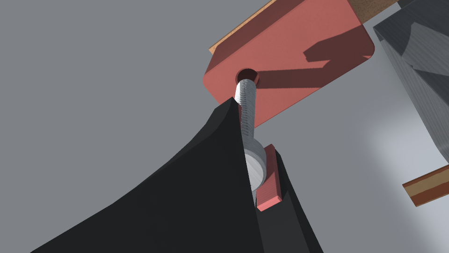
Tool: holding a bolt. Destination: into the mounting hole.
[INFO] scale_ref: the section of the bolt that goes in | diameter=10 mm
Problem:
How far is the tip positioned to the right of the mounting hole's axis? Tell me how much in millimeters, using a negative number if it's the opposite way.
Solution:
0
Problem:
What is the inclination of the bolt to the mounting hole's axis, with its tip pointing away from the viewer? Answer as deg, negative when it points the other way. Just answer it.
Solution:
0
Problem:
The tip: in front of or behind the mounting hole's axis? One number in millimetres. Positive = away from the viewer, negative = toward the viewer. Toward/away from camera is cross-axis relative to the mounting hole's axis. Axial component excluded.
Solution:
1
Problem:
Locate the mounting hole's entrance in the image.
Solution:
[248, 79]
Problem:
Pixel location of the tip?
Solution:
[246, 87]
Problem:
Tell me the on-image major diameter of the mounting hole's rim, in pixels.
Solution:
22
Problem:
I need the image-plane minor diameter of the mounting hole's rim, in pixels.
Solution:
21
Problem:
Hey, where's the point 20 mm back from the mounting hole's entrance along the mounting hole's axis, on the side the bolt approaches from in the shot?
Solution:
[246, 95]
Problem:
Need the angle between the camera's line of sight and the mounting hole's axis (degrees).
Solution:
22
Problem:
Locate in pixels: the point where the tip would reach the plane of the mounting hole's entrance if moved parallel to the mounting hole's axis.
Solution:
[247, 80]
